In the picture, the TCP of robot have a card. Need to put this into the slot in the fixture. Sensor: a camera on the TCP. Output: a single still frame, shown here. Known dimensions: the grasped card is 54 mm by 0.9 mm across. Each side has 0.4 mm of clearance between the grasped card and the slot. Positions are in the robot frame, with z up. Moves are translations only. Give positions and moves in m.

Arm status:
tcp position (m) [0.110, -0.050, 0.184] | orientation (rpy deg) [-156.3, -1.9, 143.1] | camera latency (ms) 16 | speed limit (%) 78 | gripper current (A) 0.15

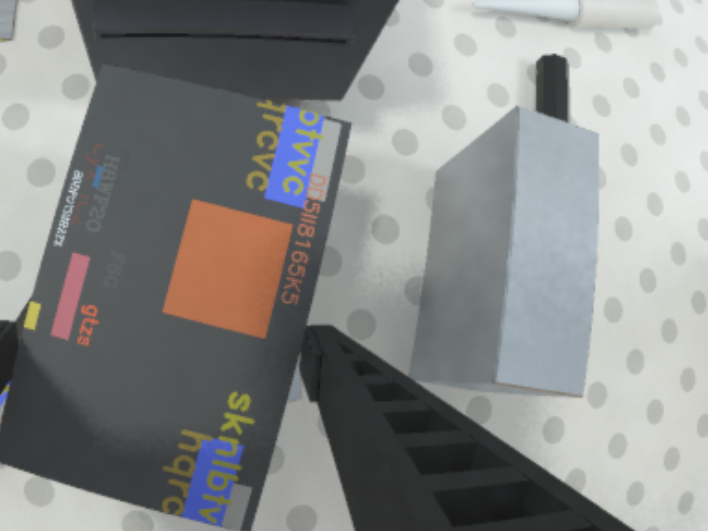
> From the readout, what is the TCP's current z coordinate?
0.184 m
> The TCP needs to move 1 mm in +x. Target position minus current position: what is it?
[0.001, 0.000, 0.000]
